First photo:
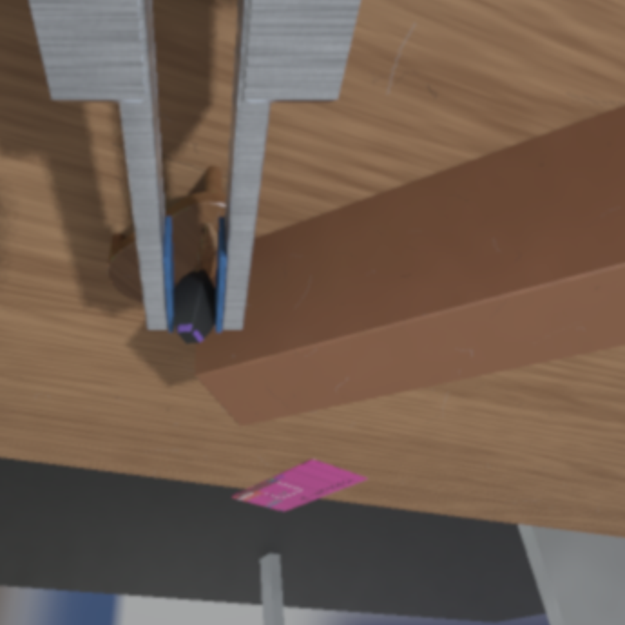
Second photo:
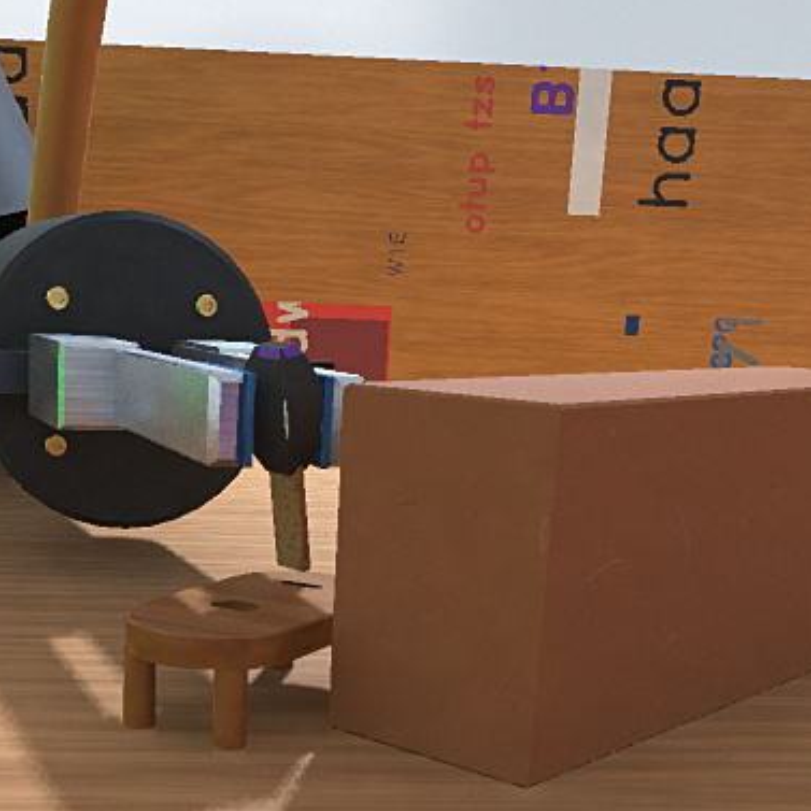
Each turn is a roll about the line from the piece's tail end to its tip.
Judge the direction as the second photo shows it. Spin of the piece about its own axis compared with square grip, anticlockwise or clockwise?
Anticlockwise
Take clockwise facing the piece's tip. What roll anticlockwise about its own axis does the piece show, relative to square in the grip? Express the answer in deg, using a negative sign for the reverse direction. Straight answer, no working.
-24.8
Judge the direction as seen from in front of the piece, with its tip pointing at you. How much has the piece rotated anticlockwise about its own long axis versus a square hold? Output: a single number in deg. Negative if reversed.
-24.8
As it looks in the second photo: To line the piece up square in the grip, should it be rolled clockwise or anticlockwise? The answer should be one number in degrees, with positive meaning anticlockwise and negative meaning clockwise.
-24.8
